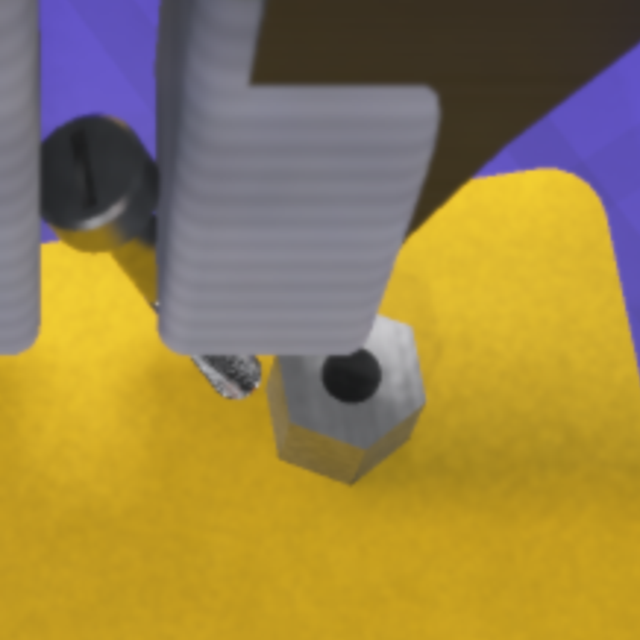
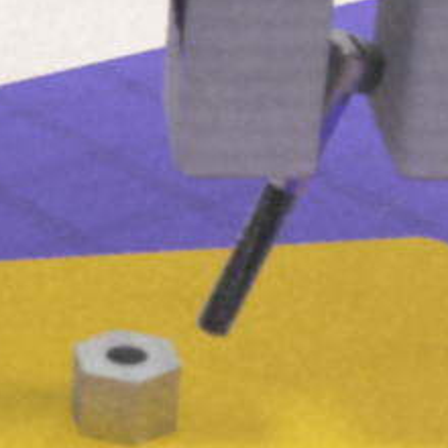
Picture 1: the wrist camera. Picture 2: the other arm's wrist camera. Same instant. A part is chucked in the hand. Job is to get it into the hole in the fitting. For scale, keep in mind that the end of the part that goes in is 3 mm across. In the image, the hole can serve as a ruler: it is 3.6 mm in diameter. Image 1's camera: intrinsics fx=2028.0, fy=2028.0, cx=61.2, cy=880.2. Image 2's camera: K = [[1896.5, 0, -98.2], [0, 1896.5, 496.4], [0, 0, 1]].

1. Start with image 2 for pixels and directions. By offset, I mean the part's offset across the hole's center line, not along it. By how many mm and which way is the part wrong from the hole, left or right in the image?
7 mm right

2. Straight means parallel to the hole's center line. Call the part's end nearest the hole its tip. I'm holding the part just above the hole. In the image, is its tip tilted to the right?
No

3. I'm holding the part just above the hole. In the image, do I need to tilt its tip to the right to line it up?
Yes

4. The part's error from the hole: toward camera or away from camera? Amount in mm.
Away from camera, 2 mm.

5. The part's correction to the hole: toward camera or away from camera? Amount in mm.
Toward camera, 2 mm.
